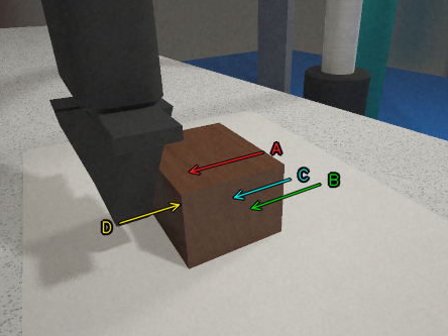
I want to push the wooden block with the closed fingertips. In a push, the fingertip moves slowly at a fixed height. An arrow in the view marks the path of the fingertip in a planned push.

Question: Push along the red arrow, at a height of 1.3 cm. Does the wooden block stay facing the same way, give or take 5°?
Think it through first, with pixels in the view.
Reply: The push goes from (262, 152) to (190, 171).
In the view, it goes mostly left.
The center of mass is at (206, 184). Projected to the push's height, it's at (207, 197).
The push's line passes above the center of mass.
Pushing left, above the center of mass, turns it counterclockwise.
Answer: No
